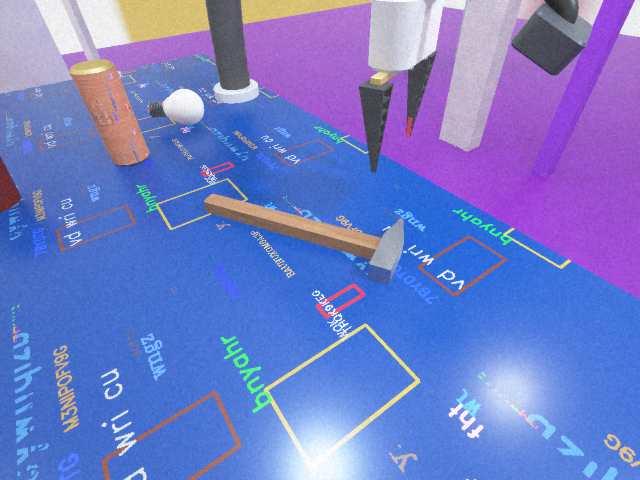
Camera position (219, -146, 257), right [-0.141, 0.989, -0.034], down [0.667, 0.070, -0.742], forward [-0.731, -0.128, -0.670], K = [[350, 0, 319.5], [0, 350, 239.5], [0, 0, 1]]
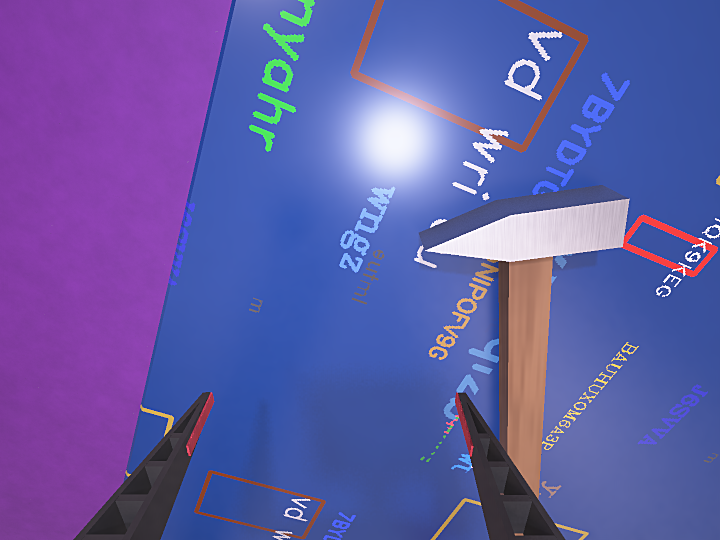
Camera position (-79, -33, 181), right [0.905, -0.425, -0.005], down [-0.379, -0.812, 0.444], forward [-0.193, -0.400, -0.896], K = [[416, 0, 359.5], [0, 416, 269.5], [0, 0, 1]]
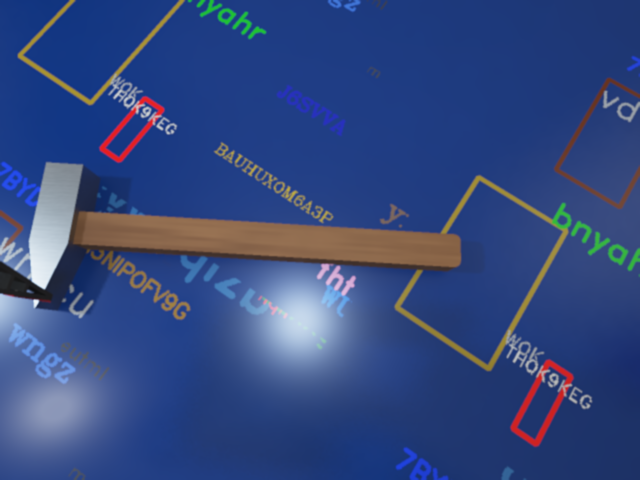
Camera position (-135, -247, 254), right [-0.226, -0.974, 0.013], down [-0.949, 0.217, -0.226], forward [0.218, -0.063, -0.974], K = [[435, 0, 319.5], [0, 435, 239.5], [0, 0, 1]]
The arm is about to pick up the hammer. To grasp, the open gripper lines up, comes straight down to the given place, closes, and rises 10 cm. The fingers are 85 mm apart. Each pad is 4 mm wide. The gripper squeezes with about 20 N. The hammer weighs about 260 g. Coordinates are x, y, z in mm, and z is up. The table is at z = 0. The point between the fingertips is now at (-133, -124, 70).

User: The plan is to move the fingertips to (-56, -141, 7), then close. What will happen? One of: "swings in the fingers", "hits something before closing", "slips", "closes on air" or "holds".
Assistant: holds

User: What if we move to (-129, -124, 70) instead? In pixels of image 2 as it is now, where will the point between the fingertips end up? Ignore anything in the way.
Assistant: (343, 393)

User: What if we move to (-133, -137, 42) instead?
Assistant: (352, 371)
